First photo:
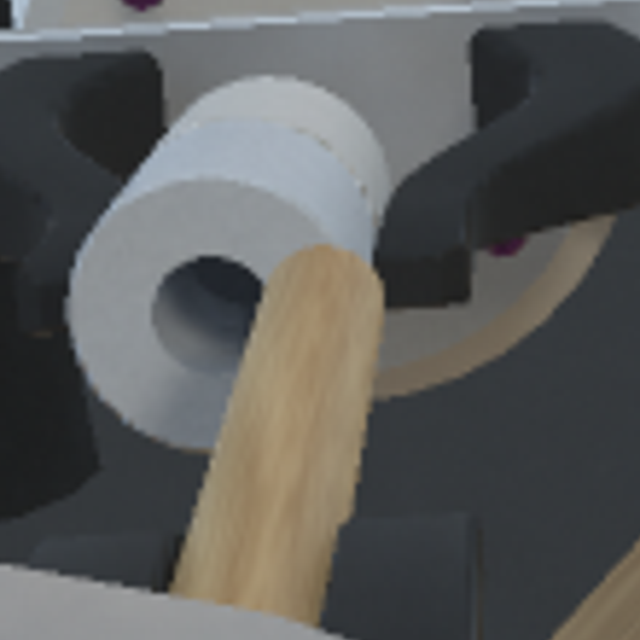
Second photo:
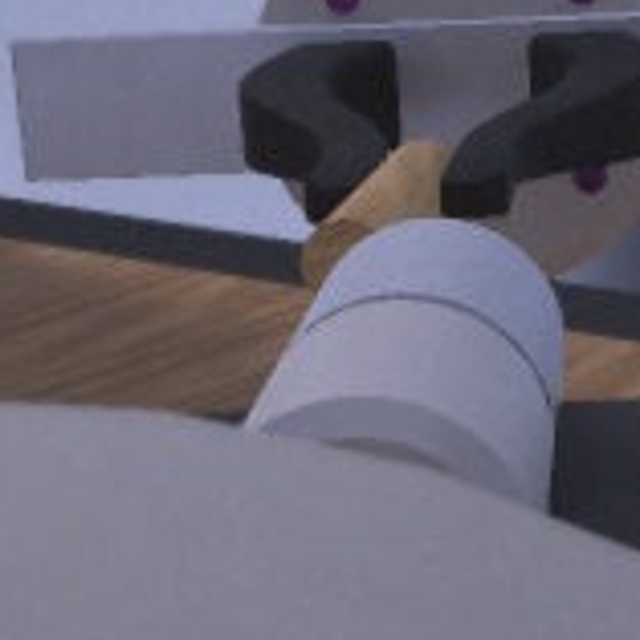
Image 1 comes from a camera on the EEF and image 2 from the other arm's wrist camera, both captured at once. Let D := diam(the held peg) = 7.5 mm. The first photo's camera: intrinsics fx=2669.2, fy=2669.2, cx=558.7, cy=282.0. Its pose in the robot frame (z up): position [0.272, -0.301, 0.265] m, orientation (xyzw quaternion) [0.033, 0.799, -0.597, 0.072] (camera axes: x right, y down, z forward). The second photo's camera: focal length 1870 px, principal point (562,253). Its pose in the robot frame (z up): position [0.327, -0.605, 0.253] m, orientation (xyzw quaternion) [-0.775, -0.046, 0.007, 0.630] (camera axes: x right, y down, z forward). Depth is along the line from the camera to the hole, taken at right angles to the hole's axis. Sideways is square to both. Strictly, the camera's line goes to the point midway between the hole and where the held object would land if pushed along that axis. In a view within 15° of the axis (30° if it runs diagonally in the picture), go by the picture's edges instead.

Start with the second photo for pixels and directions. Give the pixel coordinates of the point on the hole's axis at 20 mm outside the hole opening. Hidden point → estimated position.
(460,269)
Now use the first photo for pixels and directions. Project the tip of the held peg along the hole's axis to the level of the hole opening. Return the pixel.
(338,261)
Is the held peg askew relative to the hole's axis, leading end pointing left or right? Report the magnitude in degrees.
0 deg
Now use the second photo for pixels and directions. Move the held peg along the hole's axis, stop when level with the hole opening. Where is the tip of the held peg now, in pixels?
(323,303)
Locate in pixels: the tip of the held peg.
(345,264)
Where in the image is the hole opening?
(438,338)
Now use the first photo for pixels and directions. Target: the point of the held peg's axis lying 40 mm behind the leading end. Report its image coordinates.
(261,567)
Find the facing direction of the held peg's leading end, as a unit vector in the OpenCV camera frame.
[-0.01, -0.30, 0.95]
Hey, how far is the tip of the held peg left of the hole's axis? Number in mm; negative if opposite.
-8.3
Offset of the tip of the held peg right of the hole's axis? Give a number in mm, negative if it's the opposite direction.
8.3
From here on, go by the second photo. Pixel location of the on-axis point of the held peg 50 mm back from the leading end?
(416,179)
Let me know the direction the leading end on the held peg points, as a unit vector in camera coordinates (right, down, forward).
[-0.04, 0.18, -0.98]
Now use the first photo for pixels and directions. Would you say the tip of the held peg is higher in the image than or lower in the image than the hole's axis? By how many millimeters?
higher, 3.6 mm
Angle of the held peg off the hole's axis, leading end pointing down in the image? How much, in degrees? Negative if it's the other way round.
-5
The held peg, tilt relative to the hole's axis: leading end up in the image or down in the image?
up
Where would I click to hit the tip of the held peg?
(324,303)
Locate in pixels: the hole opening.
(212,315)
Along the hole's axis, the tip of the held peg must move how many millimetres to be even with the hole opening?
11.6 mm
